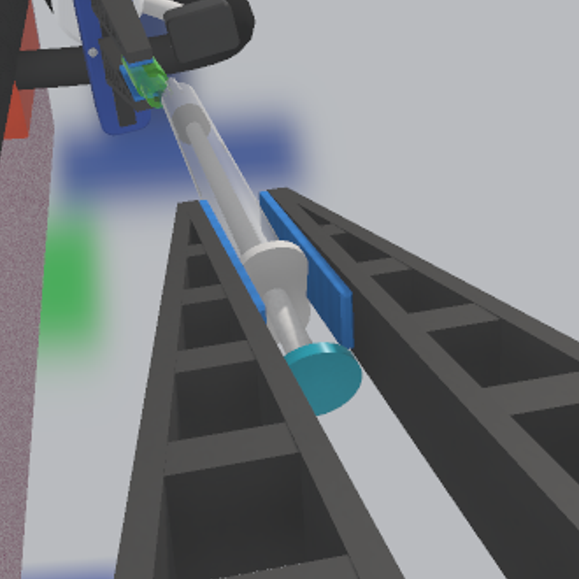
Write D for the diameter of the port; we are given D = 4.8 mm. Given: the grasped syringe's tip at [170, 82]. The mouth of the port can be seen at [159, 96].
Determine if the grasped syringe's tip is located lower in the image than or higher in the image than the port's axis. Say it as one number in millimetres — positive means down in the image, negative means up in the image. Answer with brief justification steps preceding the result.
Tip at [170, 82], port at [159, 96]
Gap along the axis ≈ 2.1 mm
Pushed straight in, it lands at [169, 79]
Its miss has a component of 15.9 px up in the image
Scale that way ≈ 2.65 px/mm
Offset = 15.9 / 2.65 = 6.0 mm
Answer: -6.0

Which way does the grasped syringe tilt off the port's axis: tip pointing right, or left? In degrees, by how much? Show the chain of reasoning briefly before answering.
Tip at [170, 82]
50 mm back along its center line: [211, 166]
If it were straight, that would be at [227, 162]
The difference has a component of 16.2 px left
At about 3.9 px/mm, that's 16.2 / 3.9 = 4.2 mm
Its tail end leans asin(4.2 / 50) = 5° that way, so its tip points right
Answer: 5° right
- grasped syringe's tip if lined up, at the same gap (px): [161, 98]
